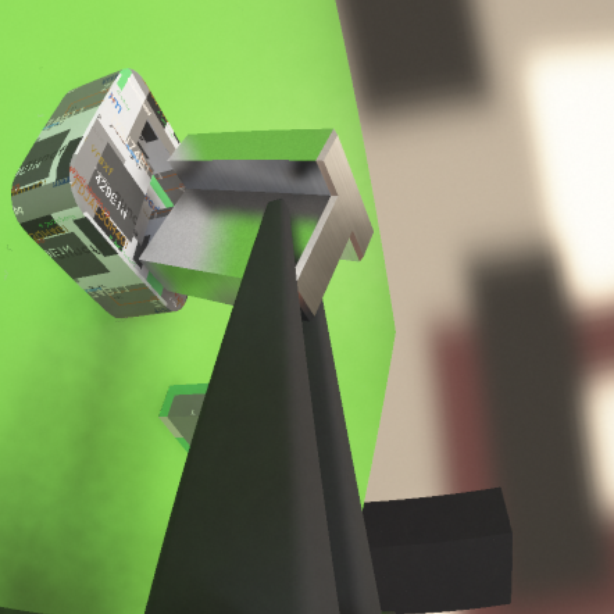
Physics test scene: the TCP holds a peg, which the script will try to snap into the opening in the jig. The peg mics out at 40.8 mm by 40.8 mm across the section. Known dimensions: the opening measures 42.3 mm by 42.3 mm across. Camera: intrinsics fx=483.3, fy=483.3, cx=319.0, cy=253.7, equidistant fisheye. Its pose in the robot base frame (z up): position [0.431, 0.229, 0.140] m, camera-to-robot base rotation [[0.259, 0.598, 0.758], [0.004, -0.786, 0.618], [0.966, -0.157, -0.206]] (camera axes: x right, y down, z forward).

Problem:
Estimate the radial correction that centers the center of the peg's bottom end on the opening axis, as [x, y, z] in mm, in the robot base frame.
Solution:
[-3.0, 9.0, 0.0]
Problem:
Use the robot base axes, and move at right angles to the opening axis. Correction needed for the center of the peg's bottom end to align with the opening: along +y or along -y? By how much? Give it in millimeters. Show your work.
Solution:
Move toward the bottom of the picture ≈ -8.2 mm, along [0.74, -0.67, 0.00]
Move to the far side ≈ 4.6 mm, along [0.67, 0.74, 0.00]
y: -8.2 × -0.67 + 4.6 × 0.74 = 8.9 mm
Answer: +y, 8.9 mm
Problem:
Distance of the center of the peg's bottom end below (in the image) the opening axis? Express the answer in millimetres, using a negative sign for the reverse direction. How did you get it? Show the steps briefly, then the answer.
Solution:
Leading end at (183, 224), opening at (161, 203)
Gap along the axis ≈ 9.0 mm
Pushed straight in, it lands at (159, 229)
Its miss has a component of 24.7 px toward the bottom of the picture
Scale that way ≈ 3.0 px/mm
Offset = 24.7 / 3.0 = 8.2 mm
Answer: 8.2
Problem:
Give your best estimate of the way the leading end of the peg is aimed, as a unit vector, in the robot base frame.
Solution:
[0.07, 0.38, -0.92]
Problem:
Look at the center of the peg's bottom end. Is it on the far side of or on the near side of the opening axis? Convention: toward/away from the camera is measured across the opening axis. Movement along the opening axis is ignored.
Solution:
Near side
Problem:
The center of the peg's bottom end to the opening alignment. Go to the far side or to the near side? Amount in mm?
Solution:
Far side, 4.6 mm
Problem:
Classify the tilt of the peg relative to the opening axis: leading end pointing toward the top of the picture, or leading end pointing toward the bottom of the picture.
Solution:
Up
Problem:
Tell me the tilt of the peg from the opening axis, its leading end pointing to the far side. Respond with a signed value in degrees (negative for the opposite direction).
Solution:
19
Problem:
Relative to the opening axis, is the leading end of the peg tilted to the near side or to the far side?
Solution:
Far side
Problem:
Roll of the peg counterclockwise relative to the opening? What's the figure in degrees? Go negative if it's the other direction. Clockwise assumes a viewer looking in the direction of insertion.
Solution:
-1
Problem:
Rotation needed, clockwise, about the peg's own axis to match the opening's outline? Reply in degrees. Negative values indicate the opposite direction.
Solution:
-1
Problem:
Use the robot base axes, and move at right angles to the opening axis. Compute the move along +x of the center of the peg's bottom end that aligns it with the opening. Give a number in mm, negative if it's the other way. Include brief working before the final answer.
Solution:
Move toward the bottom of the picture ≈ -8.2 mm, along [0.74, -0.67, 0.00]
Move to the far side ≈ 4.6 mm, along [0.67, 0.74, 0.00]
x: -8.2 × 0.74 + 4.6 × 0.67 = -3.0 mm
Answer: -3.0
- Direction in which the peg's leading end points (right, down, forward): [-0.87, -0.11, 0.47]
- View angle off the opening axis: 61°
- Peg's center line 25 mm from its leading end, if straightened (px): (255, 209)
